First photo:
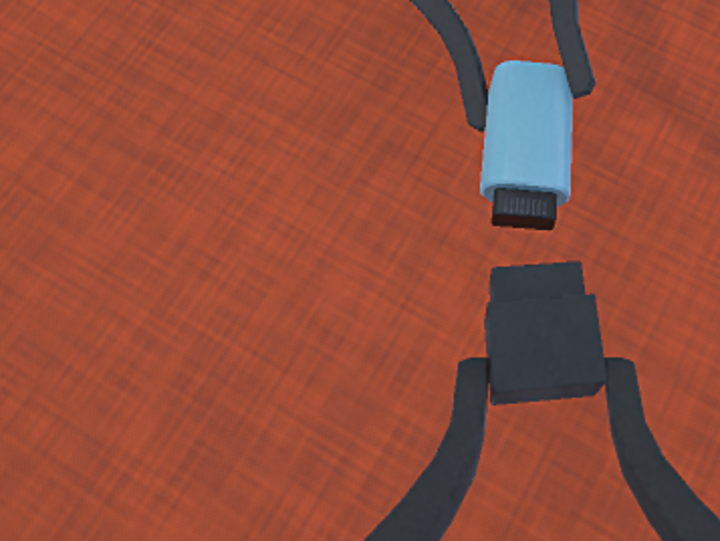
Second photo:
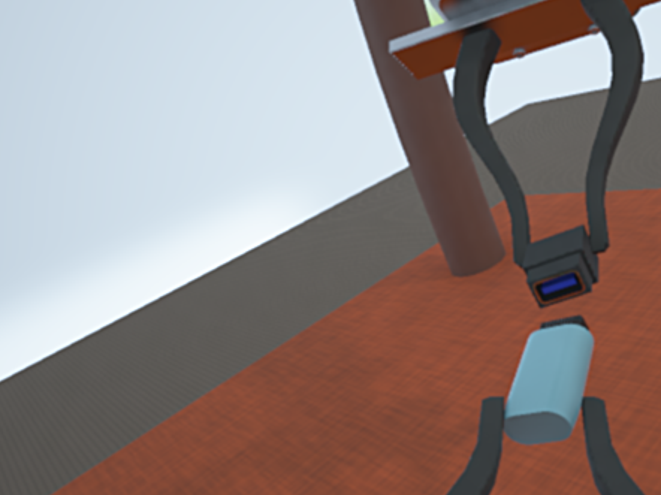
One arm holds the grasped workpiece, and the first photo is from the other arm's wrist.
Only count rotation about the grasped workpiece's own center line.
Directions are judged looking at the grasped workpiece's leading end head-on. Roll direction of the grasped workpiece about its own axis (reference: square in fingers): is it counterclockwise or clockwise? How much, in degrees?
25° clockwise
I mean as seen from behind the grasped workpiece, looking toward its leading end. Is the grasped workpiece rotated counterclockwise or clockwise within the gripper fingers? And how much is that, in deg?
25° counterclockwise
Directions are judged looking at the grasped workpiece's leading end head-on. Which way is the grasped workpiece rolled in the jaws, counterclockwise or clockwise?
clockwise
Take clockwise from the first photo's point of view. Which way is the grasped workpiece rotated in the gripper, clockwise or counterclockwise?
clockwise
